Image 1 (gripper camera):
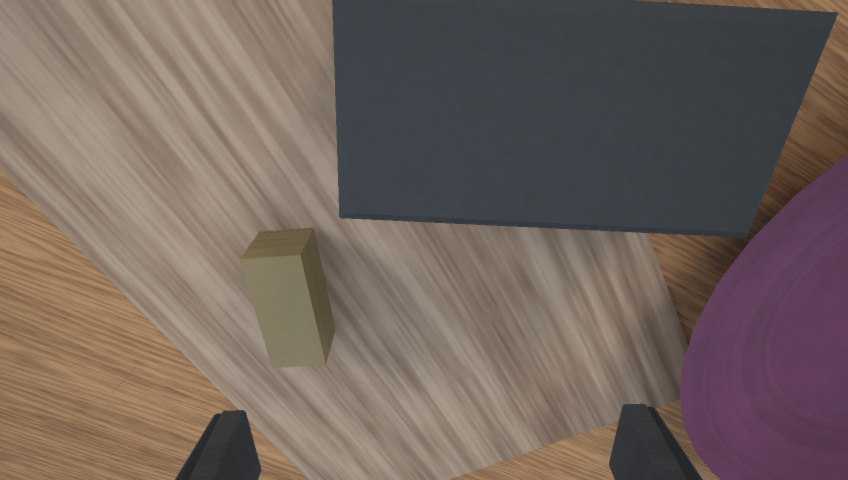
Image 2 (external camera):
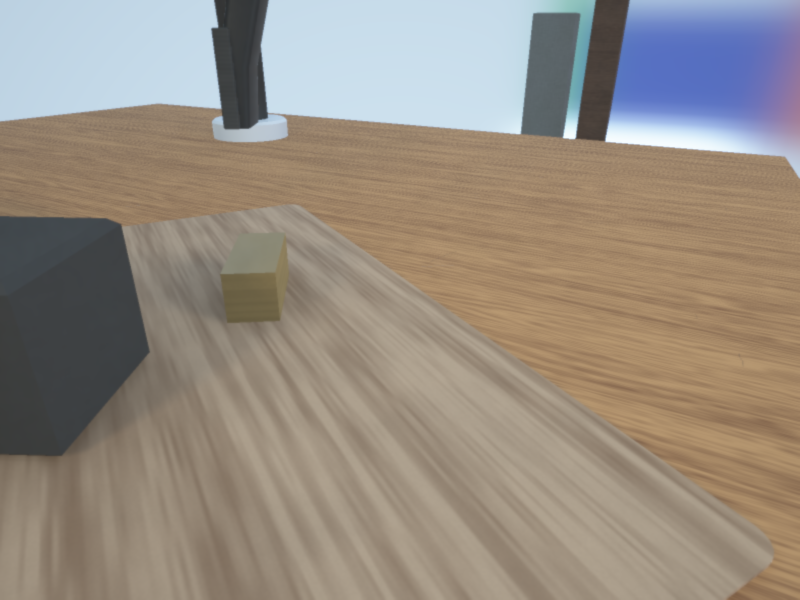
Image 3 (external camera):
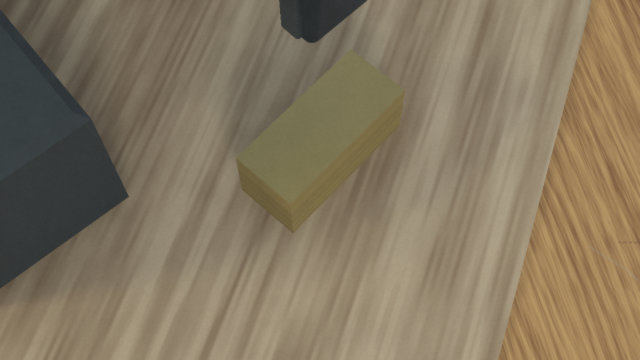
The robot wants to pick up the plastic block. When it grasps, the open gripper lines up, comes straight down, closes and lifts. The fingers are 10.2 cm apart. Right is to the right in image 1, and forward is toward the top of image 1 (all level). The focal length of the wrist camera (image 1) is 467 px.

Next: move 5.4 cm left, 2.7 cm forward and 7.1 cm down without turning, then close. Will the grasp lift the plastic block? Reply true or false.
true

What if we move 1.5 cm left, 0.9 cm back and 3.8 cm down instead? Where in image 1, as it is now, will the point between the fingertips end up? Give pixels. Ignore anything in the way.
(390, 368)

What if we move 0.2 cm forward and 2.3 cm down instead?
(432, 376)

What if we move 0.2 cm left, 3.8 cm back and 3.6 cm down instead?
(425, 428)

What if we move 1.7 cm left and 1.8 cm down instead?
(379, 391)
